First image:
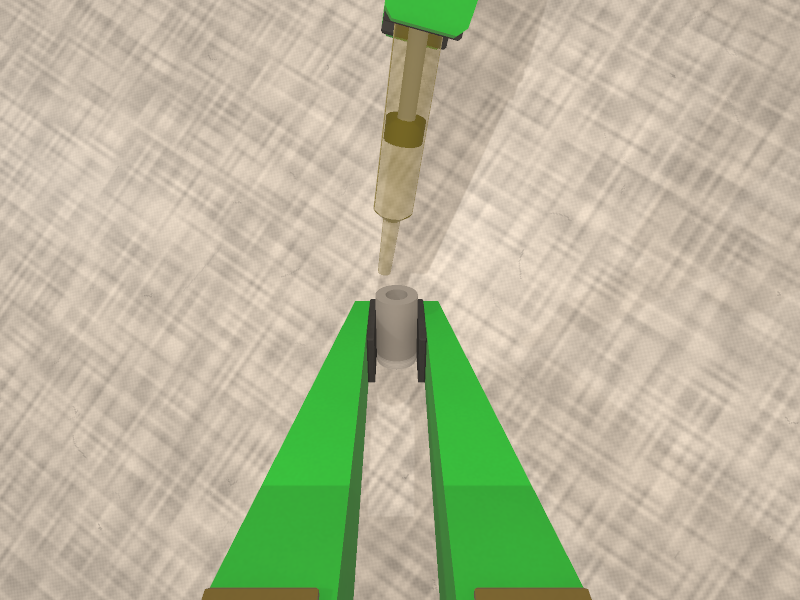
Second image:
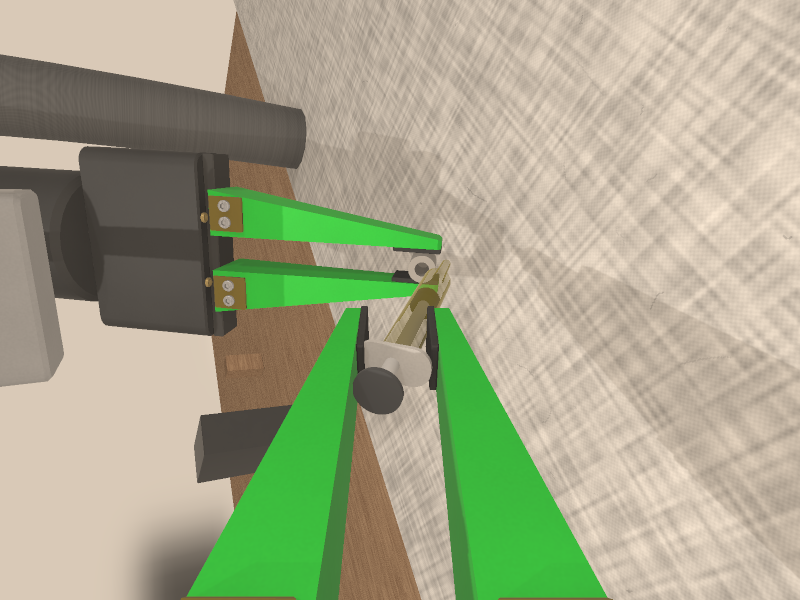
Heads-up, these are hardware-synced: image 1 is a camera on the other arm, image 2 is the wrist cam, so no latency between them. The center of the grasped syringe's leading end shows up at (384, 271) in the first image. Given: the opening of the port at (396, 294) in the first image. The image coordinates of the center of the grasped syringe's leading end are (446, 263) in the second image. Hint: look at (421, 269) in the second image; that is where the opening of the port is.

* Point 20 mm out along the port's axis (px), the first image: (396, 234)
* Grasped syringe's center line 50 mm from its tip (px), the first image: (406, 119)
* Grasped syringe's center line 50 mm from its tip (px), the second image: (423, 305)
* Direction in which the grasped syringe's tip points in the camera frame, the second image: [0.26, -0.40, 0.88]
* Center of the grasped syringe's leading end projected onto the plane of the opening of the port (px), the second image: (446, 262)
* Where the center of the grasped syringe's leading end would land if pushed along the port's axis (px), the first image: (384, 278)
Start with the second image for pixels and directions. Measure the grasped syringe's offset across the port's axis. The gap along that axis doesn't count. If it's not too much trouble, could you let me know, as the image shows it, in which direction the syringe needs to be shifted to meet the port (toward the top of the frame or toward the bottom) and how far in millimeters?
Toward the bottom of the frame, 3.5 mm
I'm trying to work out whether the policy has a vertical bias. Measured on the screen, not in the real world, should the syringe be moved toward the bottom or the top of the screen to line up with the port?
Bottom
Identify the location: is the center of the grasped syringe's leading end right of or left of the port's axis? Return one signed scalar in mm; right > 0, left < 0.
11.6
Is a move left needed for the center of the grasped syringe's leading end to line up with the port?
Yes
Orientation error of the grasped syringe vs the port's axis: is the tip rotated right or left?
Right
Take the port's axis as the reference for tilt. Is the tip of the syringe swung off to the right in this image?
Yes.
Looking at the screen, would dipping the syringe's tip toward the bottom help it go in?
Yes
